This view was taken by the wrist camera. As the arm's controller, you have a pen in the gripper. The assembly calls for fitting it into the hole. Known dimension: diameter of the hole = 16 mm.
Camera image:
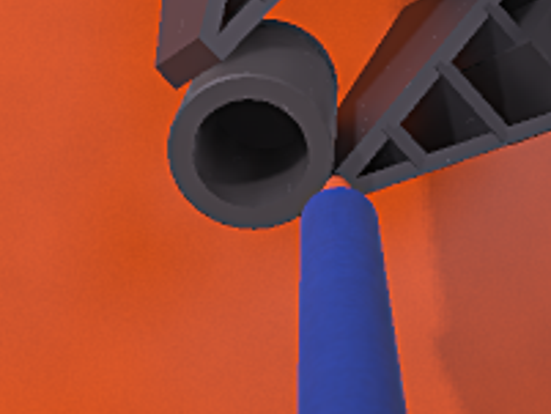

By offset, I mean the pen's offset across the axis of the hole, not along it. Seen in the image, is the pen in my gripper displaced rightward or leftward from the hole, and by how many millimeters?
Rightward, 12 mm
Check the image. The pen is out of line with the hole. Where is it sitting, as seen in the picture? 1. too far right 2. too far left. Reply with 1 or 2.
1
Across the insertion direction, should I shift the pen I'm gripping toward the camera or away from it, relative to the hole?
I should shift it away from the camera.
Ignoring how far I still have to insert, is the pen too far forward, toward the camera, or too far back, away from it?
It's too far forward.
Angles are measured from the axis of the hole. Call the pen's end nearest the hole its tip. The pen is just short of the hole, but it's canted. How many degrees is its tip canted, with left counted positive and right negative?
+2°
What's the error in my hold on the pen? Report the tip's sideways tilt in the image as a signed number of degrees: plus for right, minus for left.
-2°
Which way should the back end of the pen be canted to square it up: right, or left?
It should be canted left.
